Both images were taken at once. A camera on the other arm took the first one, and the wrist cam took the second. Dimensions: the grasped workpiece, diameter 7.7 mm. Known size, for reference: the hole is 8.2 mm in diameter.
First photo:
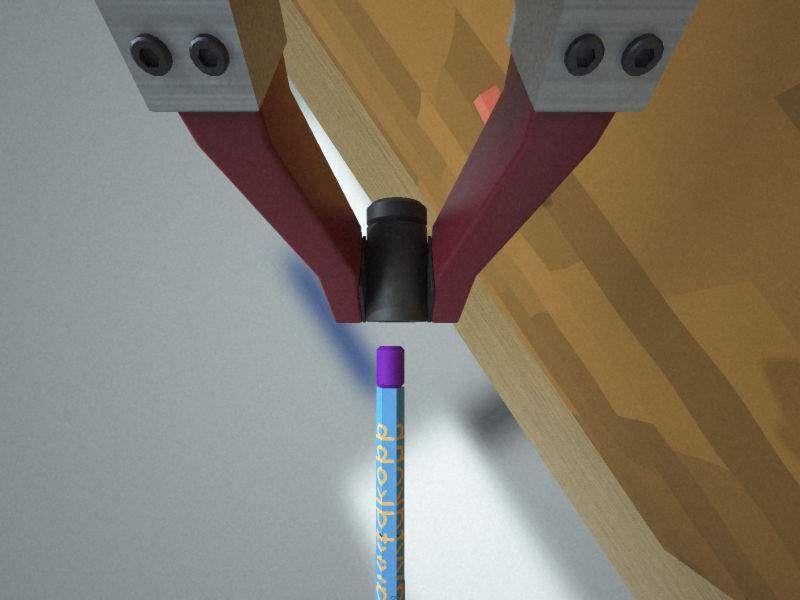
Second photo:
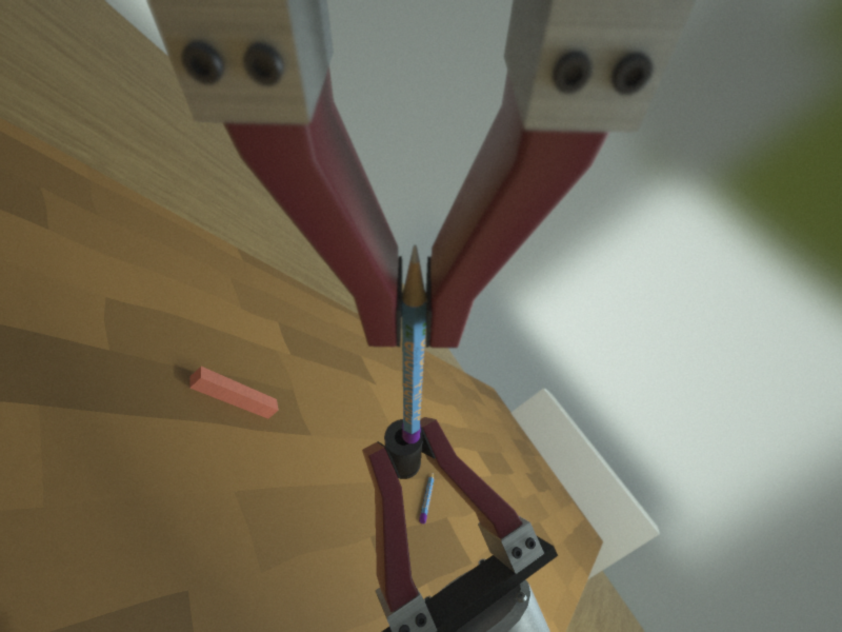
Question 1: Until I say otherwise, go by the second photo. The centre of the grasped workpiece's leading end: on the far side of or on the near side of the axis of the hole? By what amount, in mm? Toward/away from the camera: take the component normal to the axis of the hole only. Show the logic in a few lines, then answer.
The second photo: leading end at (411, 436), hole at (403, 436)
The first photo: leading end at (390, 346), hole at (396, 321)
Let g be the gap along the axis, d the offset away from the second photo's camera, and s the offset to the right in the second photo
s ≈ 3.5 mm
In the second photo it looks 0.3 mm out along the axis: 0.39 g + 0.92 d - 0.02 s = 0.3
In the first photo it looks 6.8 mm out along the axis: 1.0 g + 0.03 d - 0.02 s = 6.8
Solving: g = 6.9 mm, d = -2.5 mm
Answer: Near side, 2.5 mm

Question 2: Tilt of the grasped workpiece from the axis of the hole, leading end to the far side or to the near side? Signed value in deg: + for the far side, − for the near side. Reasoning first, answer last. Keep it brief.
Leading end at (411, 436)
50 mm back along its center line: (412, 378)
If it were straight, that would be at (412, 378)
The difference has a component of 0.0 px to the near side
At about 2.49 px/mm, that's 0.0 / 2.49 = 0.0 mm
Its rear end leans asin(0.0 / 50) = 0° that way
Answer: 0

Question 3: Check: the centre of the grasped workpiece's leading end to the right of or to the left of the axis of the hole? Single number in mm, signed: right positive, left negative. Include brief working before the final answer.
Leading end at (411, 436), hole at (403, 436)
Gap along the axis ≈ 7.0 mm
Pushed straight in, it lands at (411, 442)
Its miss has a component of 7.6 px right
Scale that way ≈ 2.19 px/mm
Offset = 7.6 / 2.19 = 3.5 mm
Answer: 3.5
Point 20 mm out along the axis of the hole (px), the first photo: (396, 392)
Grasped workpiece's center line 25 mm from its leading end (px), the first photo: (390, 438)
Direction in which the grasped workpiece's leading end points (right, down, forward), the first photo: [0.00, -1.00, 0.07]
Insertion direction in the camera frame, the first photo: [0.00, -1.00, 0.07]
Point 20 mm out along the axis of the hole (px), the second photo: (403, 417)
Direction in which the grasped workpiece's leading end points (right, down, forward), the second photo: [-0.02, 0.62, 0.79]
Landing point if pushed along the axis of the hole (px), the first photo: (390, 321)

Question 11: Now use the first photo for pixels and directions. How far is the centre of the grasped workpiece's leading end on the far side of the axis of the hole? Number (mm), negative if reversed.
-3.9

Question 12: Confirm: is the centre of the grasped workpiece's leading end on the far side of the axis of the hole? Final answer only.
No
